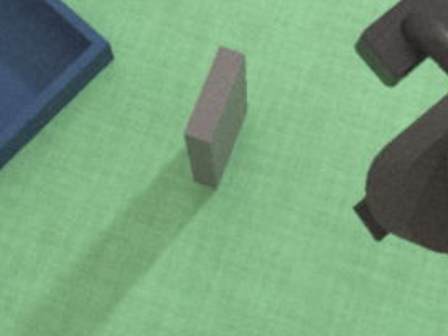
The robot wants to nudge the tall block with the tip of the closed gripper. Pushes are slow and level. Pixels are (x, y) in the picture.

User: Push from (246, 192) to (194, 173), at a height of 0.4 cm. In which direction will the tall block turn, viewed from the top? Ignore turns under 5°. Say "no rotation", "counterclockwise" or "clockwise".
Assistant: clockwise

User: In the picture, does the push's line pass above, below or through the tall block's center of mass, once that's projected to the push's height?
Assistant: Below it

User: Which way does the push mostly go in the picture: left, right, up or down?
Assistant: left
